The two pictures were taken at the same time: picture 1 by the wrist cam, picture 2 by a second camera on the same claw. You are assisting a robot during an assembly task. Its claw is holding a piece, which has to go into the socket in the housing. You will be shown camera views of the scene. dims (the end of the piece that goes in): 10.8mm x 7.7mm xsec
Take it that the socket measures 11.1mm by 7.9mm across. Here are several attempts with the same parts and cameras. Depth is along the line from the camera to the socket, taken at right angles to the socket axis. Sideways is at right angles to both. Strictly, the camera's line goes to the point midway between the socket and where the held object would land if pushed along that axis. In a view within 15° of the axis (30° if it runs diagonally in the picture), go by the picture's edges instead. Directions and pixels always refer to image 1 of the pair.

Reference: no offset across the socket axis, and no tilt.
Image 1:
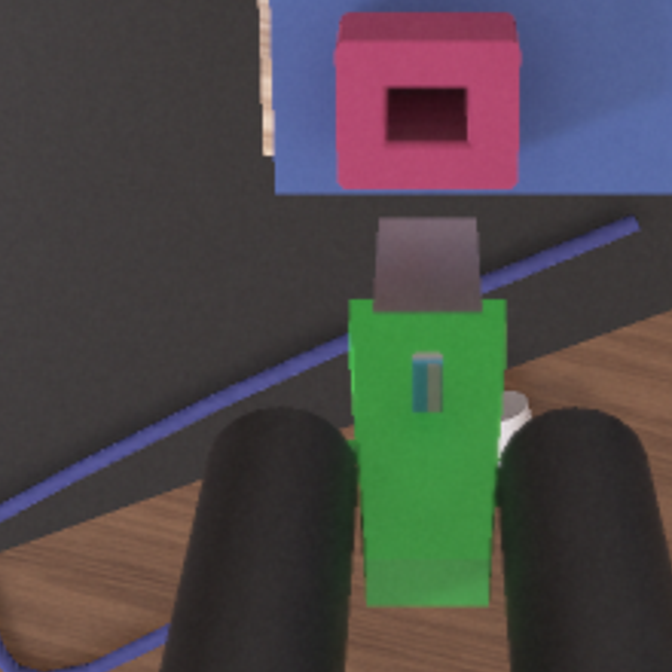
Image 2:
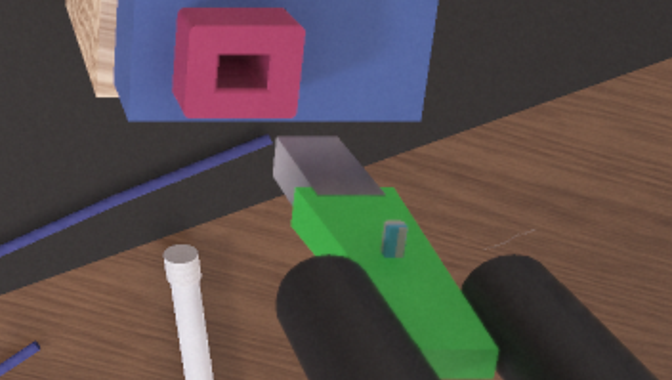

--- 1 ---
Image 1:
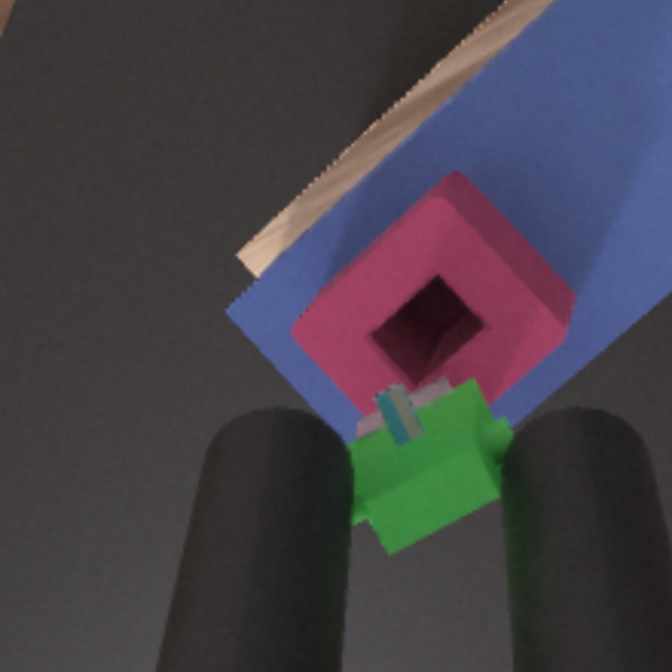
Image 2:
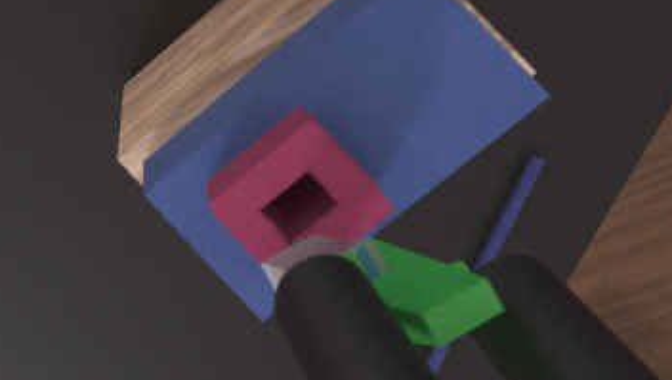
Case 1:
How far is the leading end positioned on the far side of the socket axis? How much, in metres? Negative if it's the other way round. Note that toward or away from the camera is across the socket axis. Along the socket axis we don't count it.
+0.010
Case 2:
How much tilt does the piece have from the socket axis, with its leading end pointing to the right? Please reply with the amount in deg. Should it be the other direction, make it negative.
-3
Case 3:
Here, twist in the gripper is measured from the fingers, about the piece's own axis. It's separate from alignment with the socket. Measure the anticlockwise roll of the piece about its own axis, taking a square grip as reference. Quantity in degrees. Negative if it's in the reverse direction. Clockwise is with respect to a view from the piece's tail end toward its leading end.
+27
